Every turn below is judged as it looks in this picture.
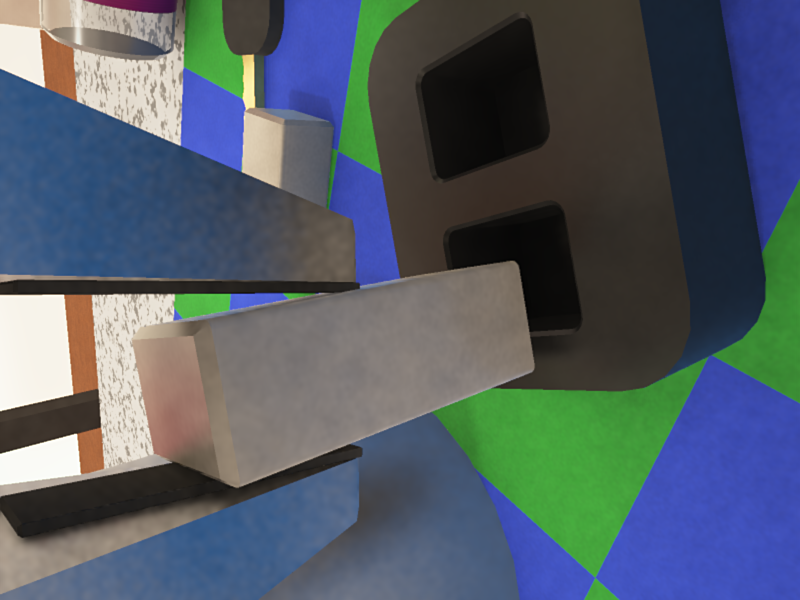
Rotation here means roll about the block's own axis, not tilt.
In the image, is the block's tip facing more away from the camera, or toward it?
Away
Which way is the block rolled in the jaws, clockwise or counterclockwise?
Counterclockwise
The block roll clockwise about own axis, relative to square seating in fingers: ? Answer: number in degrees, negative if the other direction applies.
-4
